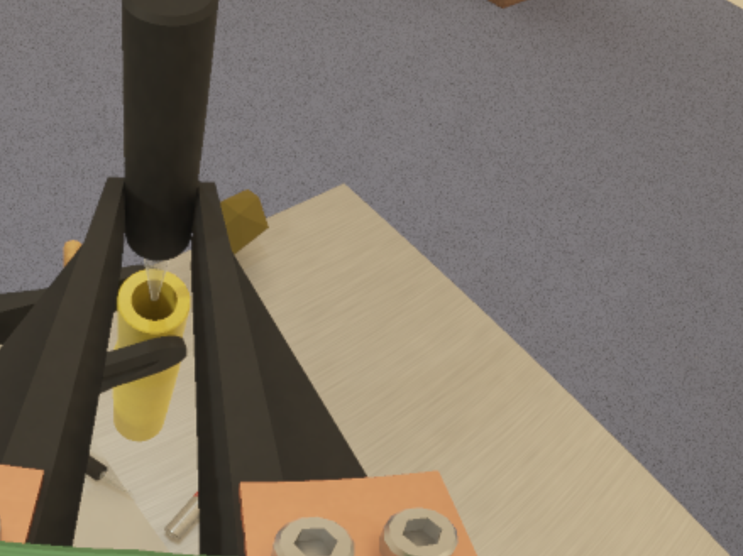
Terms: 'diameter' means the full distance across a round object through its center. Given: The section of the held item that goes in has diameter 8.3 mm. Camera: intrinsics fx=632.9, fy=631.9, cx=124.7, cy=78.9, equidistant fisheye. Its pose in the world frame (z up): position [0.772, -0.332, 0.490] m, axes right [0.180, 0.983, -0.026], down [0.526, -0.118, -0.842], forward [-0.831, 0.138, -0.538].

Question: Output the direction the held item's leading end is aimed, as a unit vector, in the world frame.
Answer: [-0.17, 0.02, -0.98]
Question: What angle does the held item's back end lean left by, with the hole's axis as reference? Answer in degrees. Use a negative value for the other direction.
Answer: 2
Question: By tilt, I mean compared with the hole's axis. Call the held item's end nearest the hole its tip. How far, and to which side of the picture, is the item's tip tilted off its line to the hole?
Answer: 2° to the right
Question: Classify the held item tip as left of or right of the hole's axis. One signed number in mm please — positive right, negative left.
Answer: 0.0
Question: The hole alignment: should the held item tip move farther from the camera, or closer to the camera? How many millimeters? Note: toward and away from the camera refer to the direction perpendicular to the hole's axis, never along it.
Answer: closer, 0.4 mm
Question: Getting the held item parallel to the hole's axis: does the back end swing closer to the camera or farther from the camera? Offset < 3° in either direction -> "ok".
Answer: ok
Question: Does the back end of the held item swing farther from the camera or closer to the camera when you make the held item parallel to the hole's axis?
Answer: closer
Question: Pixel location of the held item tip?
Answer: [154, 298]
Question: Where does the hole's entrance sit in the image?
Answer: [154, 299]
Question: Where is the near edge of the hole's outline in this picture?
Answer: [151, 320]
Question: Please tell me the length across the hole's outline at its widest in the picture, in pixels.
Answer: 46 px
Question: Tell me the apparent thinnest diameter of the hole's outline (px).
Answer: 41 px
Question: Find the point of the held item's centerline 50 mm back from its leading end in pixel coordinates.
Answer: [161, 180]
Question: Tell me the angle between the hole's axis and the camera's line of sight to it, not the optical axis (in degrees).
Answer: 25°
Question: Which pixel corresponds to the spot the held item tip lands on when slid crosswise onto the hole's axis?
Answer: [154, 299]
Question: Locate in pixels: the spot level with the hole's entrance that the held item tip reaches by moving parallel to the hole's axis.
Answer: [154, 298]
